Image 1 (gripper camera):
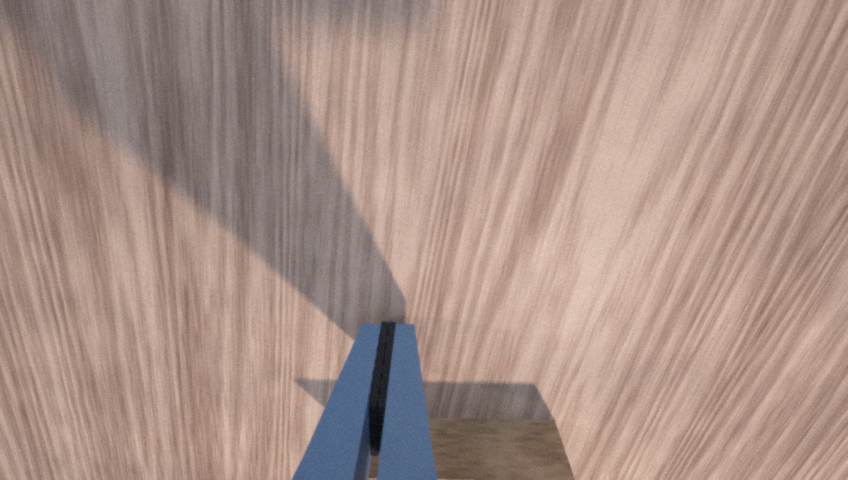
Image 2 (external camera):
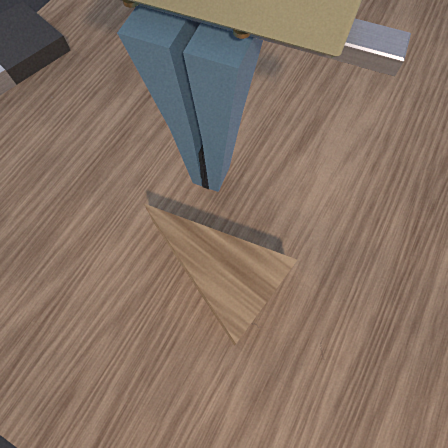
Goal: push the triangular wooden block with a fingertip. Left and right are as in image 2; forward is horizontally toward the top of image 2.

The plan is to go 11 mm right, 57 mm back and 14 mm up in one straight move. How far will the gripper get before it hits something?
About 34 mm
